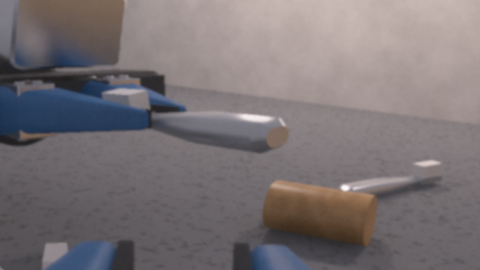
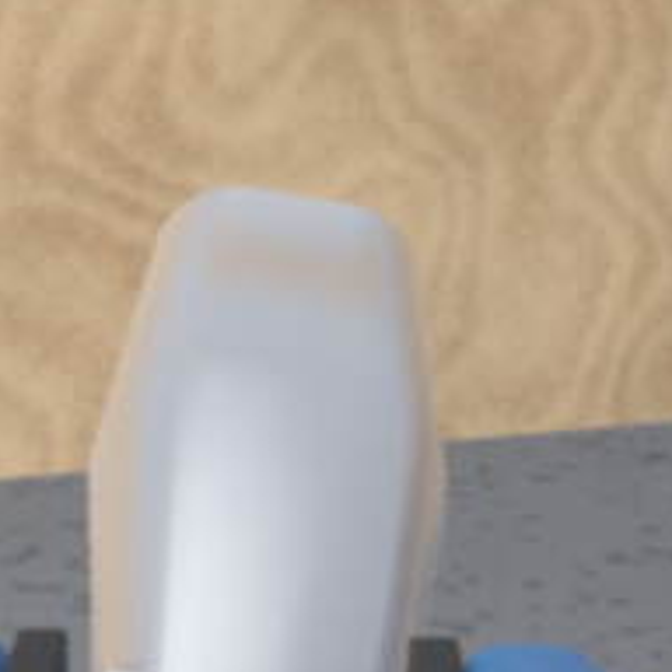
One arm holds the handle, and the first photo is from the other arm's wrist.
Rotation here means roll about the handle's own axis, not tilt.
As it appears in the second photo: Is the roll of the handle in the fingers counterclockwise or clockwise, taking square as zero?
clockwise
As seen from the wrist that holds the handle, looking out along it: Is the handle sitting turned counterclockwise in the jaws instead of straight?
no
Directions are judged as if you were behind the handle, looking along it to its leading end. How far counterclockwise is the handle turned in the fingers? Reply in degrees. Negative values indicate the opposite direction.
-8
